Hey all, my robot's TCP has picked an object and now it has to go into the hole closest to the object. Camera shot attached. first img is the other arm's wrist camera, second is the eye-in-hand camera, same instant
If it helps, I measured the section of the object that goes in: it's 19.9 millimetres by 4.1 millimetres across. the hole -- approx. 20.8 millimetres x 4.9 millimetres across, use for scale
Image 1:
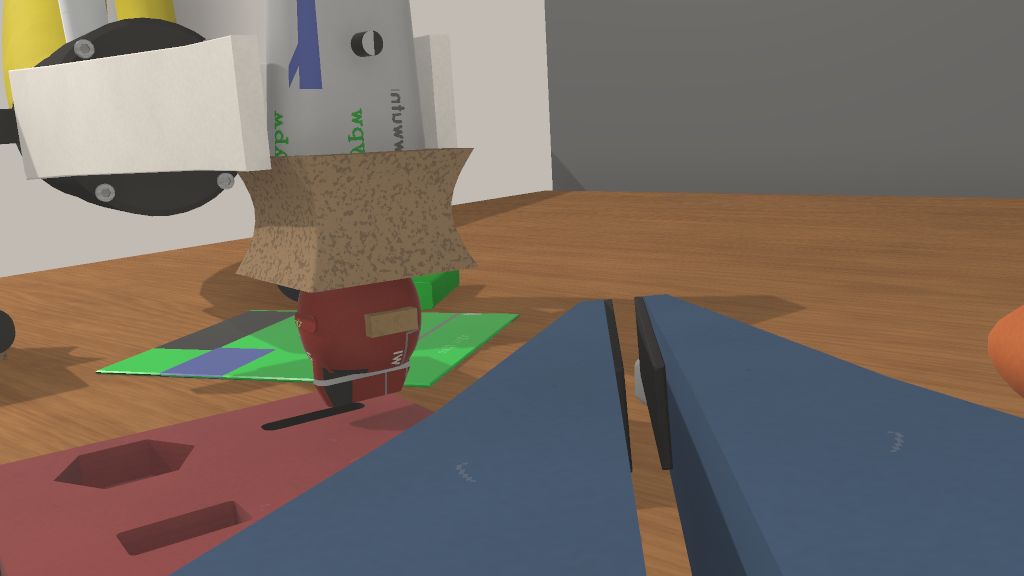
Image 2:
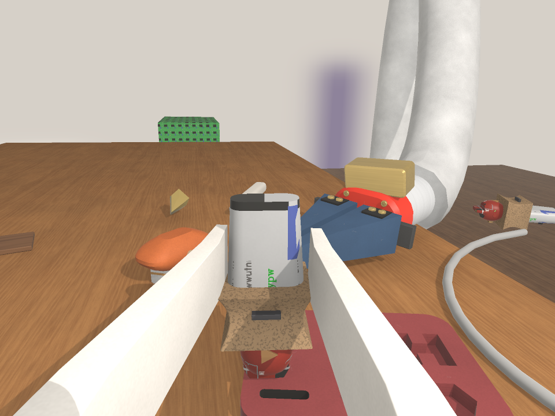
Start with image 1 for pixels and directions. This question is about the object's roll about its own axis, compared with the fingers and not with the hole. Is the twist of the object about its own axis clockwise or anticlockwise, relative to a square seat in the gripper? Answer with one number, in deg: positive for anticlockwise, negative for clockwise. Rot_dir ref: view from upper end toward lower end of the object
3.8
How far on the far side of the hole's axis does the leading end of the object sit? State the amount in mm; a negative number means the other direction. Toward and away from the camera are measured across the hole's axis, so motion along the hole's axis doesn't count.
-2.8
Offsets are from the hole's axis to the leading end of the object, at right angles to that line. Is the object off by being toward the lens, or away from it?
Toward the lens, 2.8 mm.
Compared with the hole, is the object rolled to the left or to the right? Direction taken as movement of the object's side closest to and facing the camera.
Right
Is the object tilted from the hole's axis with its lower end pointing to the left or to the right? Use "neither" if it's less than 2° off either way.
neither
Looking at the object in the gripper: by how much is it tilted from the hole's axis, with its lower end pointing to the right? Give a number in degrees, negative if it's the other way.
-1.3
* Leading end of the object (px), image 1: (364, 397)
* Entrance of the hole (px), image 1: (314, 415)
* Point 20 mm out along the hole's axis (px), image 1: (304, 314)
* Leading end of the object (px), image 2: (266, 375)
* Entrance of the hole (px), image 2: (284, 394)
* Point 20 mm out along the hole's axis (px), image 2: (285, 354)
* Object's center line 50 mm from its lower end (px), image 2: (265, 270)
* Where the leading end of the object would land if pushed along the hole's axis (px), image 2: (266, 381)
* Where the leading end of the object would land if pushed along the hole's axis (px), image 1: (366, 414)
